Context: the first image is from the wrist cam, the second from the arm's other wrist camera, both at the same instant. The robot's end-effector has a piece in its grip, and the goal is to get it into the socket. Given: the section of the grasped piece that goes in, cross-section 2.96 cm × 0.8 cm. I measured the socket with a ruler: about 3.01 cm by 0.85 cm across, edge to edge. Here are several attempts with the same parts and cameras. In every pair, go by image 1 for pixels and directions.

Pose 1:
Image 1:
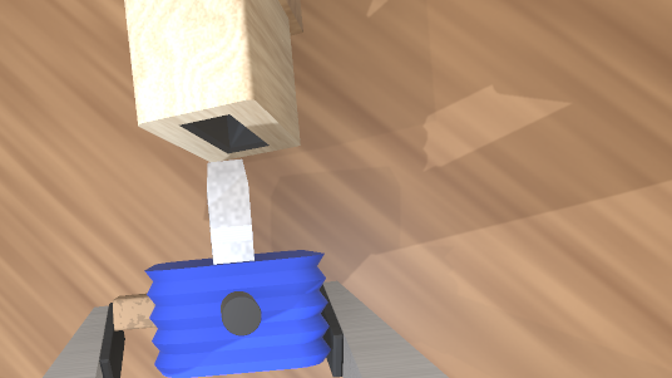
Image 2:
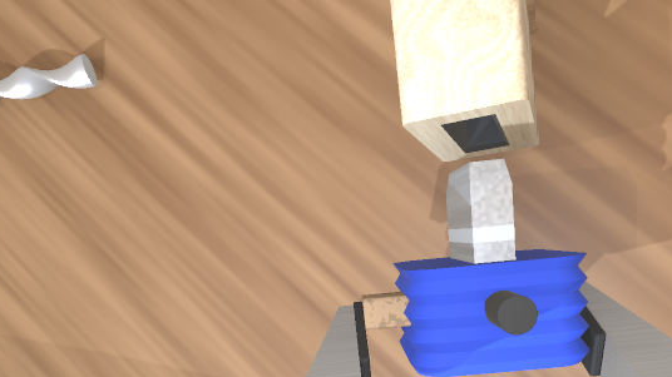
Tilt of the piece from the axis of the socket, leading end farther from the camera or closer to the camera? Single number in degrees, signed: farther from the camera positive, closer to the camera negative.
-5.4

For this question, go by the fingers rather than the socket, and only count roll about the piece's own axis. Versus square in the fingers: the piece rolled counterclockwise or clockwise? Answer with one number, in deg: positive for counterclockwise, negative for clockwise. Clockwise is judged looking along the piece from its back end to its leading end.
0.0

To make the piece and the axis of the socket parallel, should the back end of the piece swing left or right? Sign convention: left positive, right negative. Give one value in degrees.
-1.0

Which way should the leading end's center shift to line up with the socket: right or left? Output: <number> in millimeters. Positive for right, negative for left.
1.8

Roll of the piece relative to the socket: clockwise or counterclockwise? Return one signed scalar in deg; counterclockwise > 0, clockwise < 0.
-18.6

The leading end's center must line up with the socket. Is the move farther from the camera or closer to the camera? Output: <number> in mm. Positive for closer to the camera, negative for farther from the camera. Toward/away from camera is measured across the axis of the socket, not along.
-1.4
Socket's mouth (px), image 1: (228, 136)
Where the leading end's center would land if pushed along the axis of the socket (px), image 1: (220, 135)
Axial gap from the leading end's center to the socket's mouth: 6.7 mm

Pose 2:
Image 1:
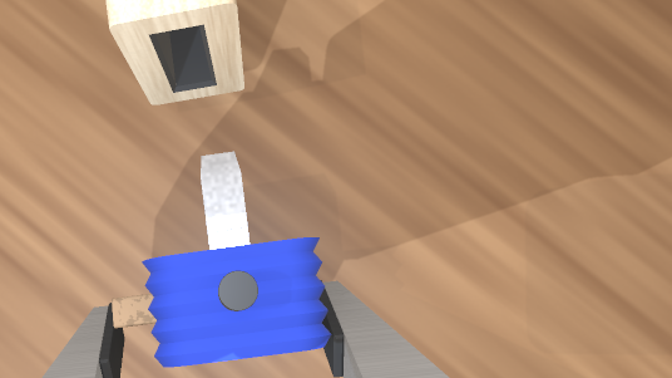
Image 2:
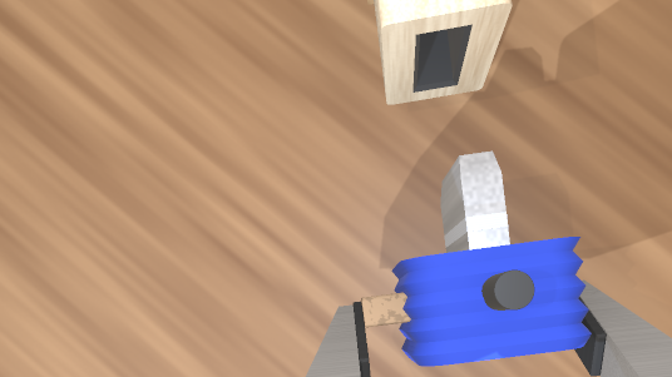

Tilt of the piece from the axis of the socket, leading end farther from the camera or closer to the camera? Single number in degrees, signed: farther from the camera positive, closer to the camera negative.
0.0

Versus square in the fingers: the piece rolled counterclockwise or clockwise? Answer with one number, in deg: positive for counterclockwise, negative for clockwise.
0.0

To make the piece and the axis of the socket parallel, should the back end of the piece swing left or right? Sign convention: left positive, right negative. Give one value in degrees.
0.0

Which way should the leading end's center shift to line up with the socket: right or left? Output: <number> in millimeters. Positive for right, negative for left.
-3.8

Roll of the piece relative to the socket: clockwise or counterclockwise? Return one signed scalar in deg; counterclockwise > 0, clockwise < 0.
-4.3

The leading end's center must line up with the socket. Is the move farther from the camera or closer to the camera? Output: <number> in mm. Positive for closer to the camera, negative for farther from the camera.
5.6
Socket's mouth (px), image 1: (186, 62)
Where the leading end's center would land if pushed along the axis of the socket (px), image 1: (205, 70)
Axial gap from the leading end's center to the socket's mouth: 21.3 mm

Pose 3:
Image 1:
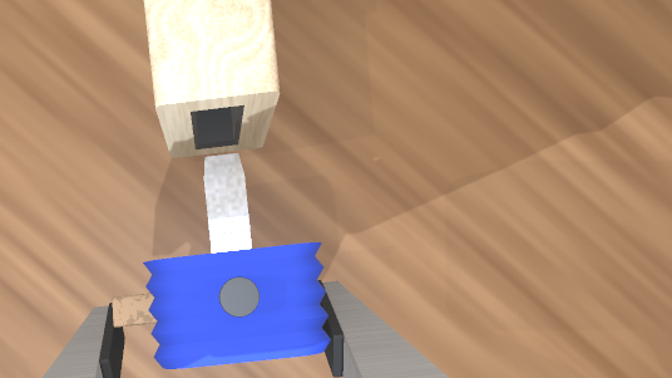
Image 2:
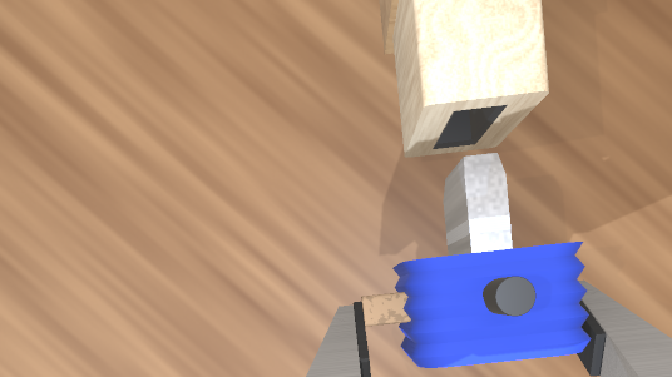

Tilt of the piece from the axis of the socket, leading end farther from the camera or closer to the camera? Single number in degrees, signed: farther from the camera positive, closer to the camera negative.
0.0

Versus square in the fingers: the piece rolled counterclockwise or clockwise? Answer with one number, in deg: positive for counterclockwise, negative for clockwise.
0.0

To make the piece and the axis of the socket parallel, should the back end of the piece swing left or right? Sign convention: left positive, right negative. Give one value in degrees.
0.0

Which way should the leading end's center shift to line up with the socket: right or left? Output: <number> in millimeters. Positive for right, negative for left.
0.0

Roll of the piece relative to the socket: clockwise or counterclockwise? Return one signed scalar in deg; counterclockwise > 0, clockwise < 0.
0.0

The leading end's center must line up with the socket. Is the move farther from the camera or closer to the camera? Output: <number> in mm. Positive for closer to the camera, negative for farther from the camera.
0.0
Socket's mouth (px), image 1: (217, 130)
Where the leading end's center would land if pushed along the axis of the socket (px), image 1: (217, 130)
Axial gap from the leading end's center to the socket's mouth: 8.0 mm
